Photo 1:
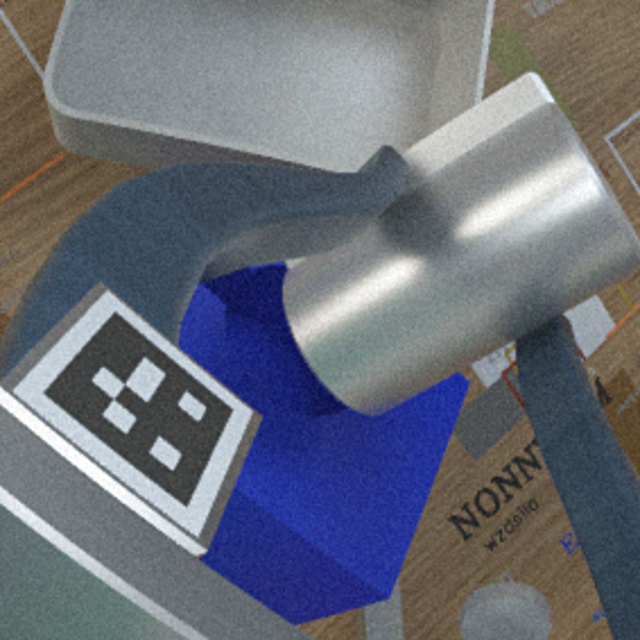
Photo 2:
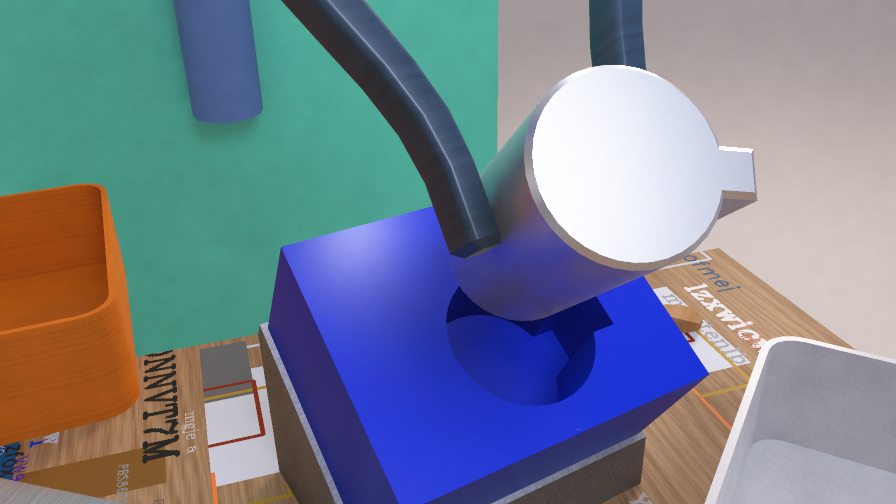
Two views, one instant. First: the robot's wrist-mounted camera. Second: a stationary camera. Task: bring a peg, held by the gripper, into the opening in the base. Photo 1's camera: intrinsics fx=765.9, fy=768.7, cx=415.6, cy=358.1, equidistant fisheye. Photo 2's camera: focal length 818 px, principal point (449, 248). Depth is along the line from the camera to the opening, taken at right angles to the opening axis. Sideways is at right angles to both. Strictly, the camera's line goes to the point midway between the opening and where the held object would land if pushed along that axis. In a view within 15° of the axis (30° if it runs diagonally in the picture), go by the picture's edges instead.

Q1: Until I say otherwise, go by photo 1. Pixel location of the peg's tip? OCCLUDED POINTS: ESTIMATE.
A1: (336, 340)
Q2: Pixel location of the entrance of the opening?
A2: (299, 338)
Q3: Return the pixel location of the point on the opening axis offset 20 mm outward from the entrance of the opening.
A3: (342, 303)
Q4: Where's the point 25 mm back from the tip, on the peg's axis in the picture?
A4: (426, 285)
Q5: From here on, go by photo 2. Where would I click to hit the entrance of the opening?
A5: (522, 332)
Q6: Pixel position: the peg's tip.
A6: (518, 246)
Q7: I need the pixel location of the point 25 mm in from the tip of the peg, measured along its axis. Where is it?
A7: (549, 223)
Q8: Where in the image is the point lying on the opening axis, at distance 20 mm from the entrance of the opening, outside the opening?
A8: (547, 296)
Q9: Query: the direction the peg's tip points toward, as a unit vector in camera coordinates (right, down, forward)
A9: [-0.21, 0.22, 0.95]
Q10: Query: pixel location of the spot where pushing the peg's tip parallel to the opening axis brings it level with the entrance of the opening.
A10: (491, 292)
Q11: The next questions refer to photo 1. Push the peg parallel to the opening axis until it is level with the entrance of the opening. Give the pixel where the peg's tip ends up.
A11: (283, 380)
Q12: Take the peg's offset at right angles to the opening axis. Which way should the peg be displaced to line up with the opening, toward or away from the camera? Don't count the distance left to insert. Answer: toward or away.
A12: away
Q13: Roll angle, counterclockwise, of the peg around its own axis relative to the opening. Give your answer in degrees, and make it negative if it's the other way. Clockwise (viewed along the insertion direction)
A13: -23
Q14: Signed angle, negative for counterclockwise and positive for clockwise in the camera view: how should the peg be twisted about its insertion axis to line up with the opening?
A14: -23°
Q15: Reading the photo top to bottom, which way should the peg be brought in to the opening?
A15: Toward the top
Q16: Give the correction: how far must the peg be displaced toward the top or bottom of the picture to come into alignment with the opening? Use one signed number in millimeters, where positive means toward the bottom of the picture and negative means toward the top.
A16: -6 mm
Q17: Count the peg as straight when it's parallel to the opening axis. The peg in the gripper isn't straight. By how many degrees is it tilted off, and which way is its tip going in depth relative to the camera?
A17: 20°, tip toward the camera
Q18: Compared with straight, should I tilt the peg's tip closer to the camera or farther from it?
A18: Farther from the camera.
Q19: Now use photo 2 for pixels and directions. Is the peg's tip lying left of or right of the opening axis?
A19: Left
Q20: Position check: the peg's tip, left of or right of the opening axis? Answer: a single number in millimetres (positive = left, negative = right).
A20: +13
